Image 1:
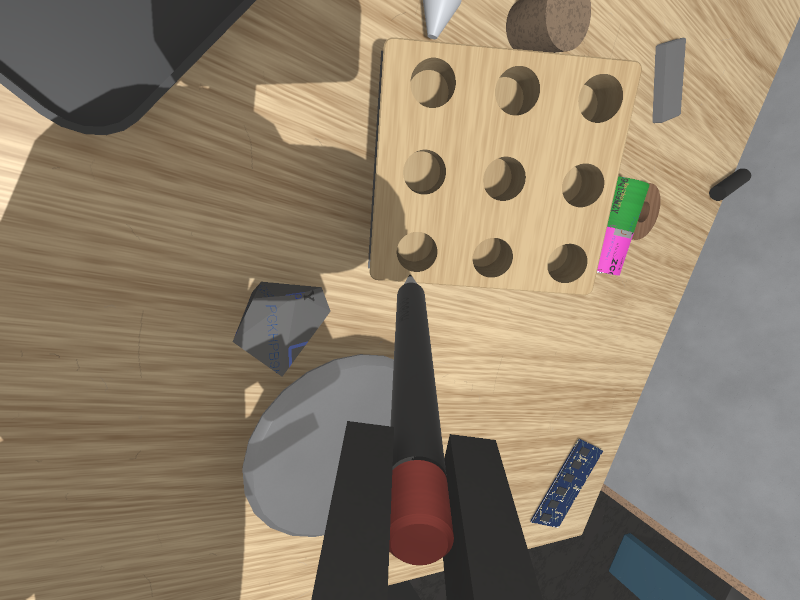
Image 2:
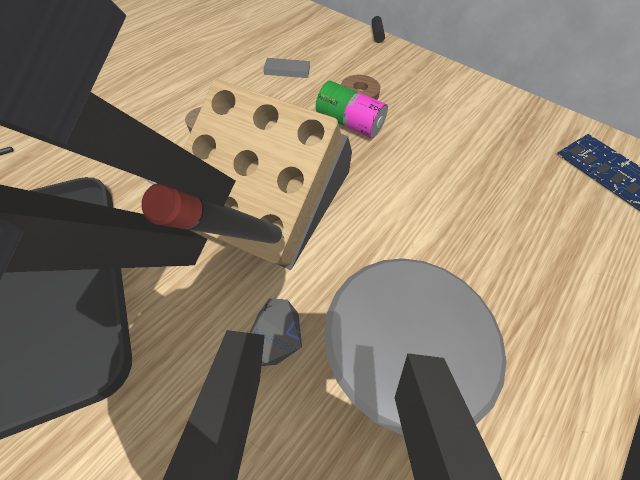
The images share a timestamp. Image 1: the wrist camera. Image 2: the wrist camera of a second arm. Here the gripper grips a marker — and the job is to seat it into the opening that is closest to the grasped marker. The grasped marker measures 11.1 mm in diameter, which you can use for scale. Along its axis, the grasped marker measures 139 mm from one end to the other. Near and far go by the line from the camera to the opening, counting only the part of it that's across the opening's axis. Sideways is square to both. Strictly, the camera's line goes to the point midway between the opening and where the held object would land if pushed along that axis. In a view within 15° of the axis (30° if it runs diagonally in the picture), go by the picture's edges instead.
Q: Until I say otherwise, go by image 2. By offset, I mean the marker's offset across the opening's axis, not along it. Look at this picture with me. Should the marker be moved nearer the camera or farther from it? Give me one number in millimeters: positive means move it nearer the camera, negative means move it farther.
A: -11 mm
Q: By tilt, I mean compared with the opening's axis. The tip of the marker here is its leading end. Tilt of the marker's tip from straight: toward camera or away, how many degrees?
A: Away, 4°
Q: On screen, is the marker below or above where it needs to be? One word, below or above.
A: below
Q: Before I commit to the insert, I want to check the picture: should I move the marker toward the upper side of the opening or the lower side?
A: Move it toward the upper side in the picture.
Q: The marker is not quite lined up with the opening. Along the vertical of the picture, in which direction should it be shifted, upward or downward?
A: Upward
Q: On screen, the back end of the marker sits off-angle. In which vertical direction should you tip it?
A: Up
